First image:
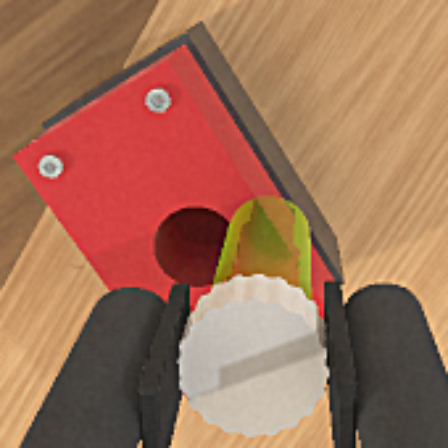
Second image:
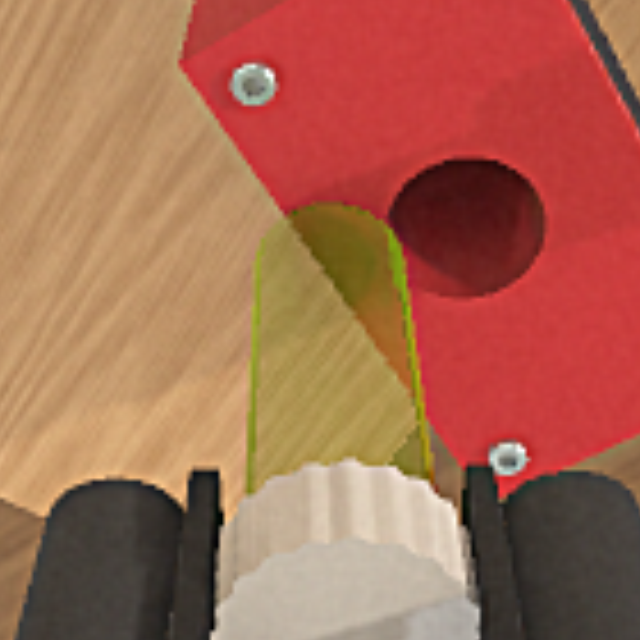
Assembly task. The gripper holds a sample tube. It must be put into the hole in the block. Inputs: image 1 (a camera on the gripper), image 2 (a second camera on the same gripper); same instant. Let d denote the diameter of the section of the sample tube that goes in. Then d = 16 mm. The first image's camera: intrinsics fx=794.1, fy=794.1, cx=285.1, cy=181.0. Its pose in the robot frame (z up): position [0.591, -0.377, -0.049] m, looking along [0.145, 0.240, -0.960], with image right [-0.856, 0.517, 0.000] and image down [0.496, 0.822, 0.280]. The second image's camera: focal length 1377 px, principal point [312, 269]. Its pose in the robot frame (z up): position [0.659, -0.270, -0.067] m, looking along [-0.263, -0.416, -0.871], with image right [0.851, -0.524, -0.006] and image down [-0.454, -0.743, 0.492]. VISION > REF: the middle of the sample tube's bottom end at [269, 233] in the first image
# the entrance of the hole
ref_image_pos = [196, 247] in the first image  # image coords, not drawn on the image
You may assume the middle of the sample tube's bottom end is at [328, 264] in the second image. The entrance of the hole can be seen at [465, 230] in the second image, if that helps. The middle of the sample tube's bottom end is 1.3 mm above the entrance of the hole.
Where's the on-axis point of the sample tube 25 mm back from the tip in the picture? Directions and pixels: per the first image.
[263, 282]
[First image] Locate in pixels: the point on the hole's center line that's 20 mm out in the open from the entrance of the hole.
[184, 288]
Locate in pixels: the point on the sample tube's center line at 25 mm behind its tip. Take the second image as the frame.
[335, 402]
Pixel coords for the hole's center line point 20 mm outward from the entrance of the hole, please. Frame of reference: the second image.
[484, 329]
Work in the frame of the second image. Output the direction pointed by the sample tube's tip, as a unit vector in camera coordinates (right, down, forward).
[-0.01, -0.51, 0.86]
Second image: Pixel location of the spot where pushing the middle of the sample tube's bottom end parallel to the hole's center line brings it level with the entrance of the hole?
[328, 258]
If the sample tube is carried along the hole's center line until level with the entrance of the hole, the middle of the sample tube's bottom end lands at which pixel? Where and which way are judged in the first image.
[269, 231]
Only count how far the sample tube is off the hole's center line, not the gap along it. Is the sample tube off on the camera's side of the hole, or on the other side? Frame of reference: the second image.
the other side
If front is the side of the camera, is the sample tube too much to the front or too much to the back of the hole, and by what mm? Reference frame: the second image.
Too much to the back, 2 mm.
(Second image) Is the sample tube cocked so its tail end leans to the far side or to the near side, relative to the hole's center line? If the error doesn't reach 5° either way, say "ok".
ok
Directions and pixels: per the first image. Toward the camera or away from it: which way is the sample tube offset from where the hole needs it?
Toward
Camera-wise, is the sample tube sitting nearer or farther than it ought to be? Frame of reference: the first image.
nearer
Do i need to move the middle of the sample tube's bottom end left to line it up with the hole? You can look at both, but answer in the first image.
Yes
